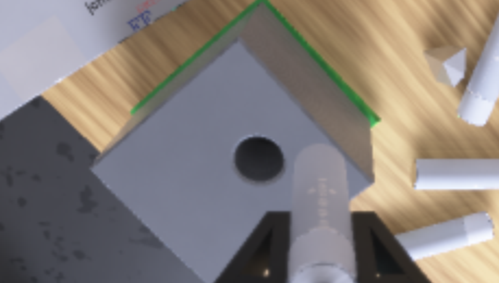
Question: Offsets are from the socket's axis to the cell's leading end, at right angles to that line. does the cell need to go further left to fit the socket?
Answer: yes
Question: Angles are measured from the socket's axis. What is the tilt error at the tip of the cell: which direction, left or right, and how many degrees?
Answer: Left, 2.8°
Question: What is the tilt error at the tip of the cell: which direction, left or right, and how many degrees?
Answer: Left, 2.8°
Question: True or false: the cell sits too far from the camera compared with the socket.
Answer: False
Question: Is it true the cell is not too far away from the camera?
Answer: Yes
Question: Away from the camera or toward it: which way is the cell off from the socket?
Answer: toward
